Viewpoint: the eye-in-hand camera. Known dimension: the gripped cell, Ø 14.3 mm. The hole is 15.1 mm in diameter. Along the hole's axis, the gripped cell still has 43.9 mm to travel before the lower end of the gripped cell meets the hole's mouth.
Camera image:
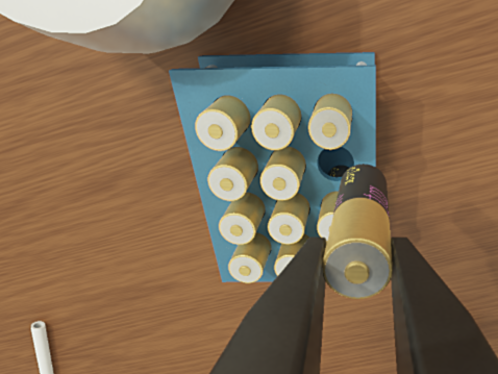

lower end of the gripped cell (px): (363, 186)
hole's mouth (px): (335, 163)
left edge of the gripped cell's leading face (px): (340, 183)
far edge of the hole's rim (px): (334, 181)
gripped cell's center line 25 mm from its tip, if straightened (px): (362, 226)
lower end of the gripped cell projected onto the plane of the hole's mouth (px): (364, 140)

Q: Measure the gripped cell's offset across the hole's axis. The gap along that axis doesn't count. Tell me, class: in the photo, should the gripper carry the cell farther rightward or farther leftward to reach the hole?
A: It should carry it farther leftward.

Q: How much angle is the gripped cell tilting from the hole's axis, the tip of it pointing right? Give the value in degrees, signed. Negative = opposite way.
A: 2

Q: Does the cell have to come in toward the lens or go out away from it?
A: out

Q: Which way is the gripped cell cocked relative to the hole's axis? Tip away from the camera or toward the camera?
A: away

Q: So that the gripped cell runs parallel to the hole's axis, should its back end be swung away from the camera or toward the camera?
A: away
